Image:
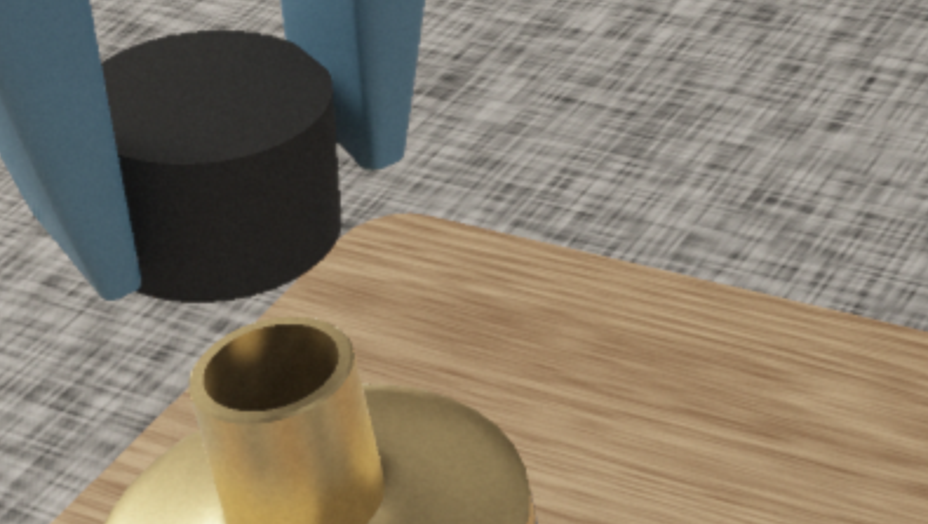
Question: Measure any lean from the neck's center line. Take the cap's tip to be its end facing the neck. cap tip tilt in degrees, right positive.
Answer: -7
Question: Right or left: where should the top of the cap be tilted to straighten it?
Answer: left
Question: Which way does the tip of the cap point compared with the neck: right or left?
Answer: Left
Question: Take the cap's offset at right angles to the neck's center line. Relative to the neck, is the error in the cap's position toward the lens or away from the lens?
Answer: Away from the lens
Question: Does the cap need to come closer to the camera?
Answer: Yes.
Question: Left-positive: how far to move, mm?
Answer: -1.5 mm
